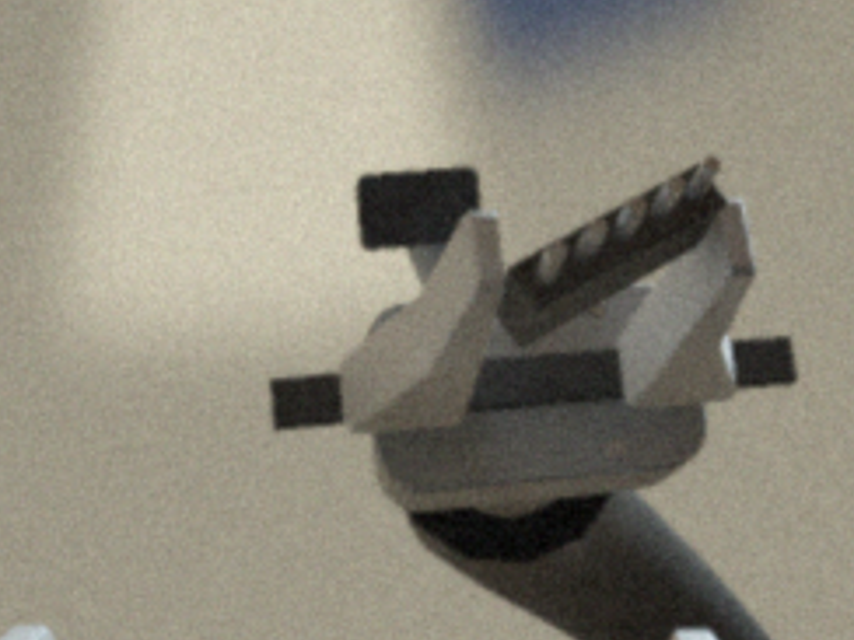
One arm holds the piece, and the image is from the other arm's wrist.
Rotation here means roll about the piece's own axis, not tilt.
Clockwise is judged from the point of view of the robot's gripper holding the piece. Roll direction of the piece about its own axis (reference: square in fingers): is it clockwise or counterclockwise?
clockwise

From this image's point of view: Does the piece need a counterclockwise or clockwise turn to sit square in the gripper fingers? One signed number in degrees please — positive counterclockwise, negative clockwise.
-27

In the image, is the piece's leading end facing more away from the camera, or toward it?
toward

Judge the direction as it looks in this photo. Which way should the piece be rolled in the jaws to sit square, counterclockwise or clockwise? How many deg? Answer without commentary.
clockwise, 27°
